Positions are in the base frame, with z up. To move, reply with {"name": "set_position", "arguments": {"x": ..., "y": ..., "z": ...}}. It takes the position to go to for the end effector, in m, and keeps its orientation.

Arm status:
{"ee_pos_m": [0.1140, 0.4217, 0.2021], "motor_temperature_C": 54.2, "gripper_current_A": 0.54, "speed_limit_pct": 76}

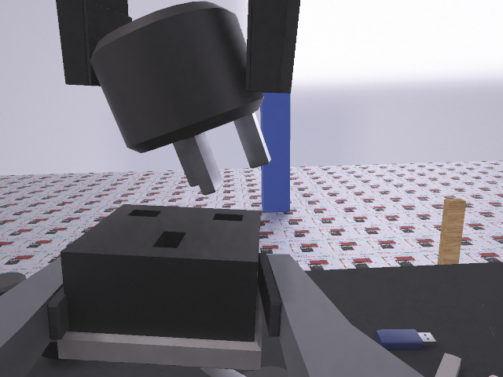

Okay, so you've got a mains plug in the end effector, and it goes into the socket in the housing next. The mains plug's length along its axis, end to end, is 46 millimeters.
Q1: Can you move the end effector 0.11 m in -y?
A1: {"name": "set_position", "arguments": {"x": 0.1140, "y": 0.3117, "z": 0.2021}}
